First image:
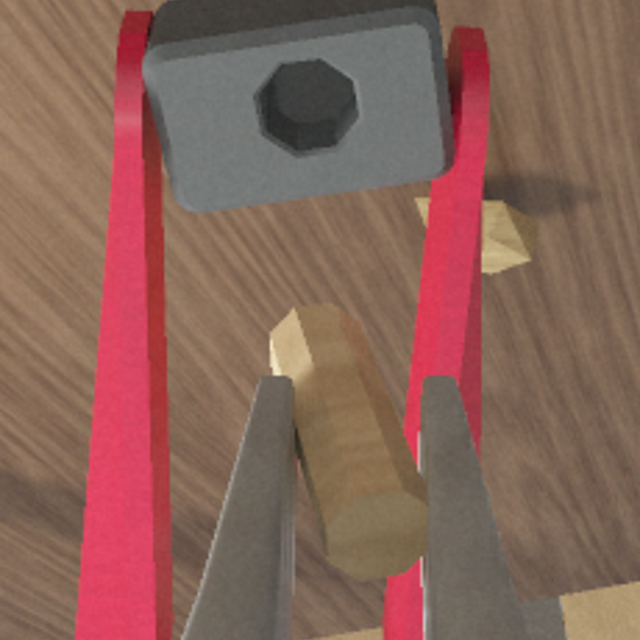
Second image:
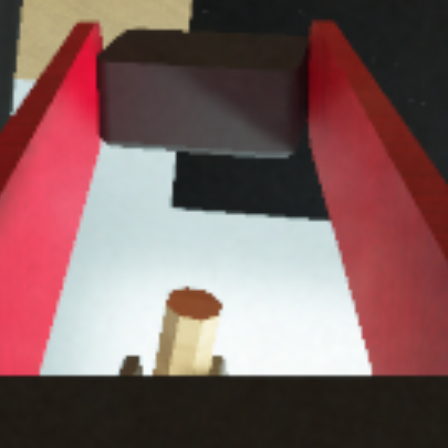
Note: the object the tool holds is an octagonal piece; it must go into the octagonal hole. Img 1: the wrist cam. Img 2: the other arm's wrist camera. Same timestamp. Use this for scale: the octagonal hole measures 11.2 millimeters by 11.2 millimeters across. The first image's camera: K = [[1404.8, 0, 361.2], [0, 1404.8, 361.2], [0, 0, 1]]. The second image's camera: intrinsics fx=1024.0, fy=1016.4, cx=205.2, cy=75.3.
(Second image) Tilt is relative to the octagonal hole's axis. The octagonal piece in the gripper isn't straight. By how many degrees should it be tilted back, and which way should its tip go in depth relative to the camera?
3°, tip away from the camera
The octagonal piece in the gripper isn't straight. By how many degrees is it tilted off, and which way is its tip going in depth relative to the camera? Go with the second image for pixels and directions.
3°, tip toward the camera
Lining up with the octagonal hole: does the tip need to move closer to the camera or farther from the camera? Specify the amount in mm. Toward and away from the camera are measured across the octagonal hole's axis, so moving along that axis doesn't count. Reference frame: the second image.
Farther, 15.2 mm
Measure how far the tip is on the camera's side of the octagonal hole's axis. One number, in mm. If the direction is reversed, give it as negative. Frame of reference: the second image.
15.2
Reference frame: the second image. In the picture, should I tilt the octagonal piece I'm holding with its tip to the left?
Yes
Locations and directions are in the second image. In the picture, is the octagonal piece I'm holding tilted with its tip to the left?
No
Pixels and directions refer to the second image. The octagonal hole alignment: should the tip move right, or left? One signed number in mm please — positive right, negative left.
1.7
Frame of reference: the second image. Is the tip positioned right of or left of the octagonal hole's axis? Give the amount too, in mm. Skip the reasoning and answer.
Left, 1.7 mm
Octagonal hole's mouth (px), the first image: x=309, y=107
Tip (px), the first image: x=315, y=344
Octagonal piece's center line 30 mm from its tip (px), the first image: x=374, y=517
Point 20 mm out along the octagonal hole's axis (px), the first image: x=307, y=187
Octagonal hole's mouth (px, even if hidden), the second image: x=201, y=130
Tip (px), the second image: x=194, y=303
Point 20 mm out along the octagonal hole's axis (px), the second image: x=202, y=229
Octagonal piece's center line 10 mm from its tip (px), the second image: x=184, y=350
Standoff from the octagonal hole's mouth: 26.8 mm
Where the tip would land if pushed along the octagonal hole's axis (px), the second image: x=192, y=162
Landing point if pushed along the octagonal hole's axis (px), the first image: x=315, y=222
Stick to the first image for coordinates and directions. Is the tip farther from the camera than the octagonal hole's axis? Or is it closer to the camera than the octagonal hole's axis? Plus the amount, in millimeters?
Farther, 15.2 mm
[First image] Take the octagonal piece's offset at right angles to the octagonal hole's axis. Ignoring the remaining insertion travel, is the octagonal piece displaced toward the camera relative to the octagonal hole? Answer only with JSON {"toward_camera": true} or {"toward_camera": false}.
{"toward_camera": false}
